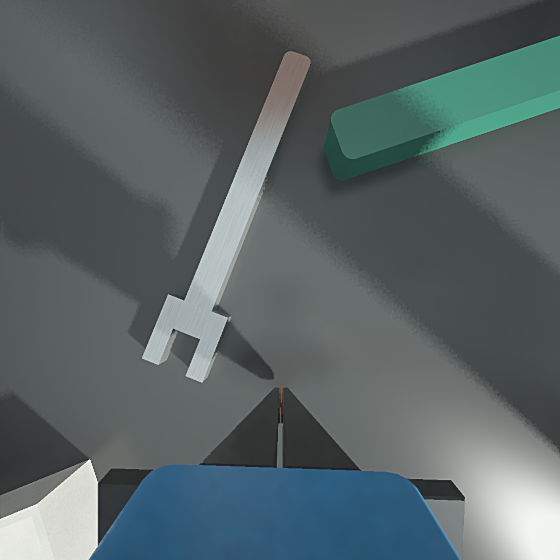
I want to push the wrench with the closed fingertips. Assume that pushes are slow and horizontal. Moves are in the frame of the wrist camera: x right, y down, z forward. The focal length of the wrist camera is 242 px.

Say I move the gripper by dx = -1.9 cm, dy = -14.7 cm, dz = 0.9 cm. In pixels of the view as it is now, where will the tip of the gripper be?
(249, 139)

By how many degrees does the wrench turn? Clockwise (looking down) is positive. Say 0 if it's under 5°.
-11

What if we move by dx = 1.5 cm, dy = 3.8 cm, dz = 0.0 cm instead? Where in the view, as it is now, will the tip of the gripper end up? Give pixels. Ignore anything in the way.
(307, 459)
